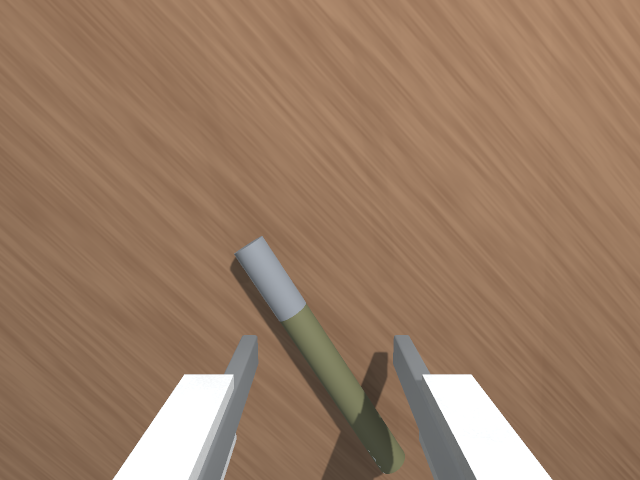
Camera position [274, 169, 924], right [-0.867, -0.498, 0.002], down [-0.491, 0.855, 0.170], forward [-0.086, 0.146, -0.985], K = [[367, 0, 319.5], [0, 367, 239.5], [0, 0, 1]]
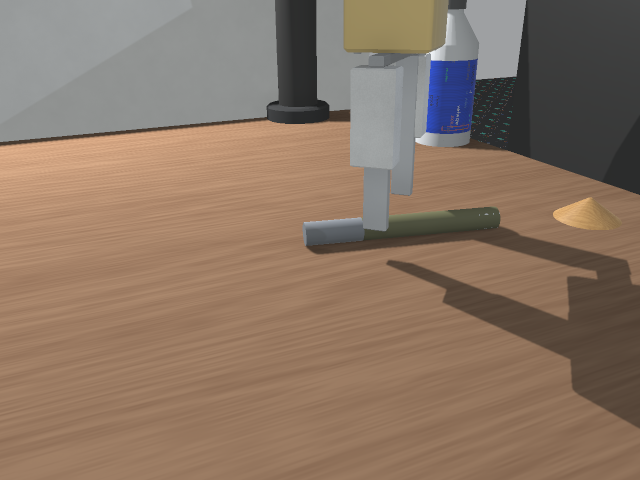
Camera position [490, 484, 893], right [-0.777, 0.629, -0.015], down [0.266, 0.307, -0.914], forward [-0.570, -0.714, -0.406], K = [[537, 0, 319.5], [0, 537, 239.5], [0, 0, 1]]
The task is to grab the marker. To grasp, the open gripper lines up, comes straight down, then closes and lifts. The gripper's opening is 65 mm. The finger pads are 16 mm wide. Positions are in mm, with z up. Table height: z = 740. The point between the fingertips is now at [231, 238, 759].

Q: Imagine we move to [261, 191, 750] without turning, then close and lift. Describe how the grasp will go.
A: A finger hits the marker on the way in.
